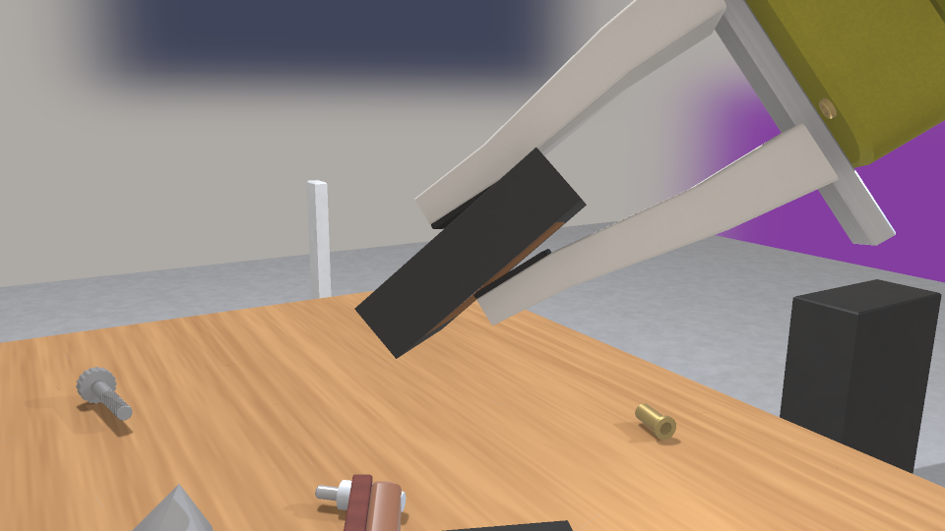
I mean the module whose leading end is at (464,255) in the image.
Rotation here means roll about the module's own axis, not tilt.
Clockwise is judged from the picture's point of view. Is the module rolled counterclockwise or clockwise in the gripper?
Counterclockwise

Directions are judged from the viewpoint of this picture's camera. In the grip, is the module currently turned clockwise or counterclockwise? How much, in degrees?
9 degrees counterclockwise

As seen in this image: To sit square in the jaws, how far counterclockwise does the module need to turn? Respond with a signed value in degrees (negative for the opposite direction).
-9

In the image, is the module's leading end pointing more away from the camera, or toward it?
Toward

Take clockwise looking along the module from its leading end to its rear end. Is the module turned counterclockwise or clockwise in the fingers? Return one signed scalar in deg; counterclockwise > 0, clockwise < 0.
9
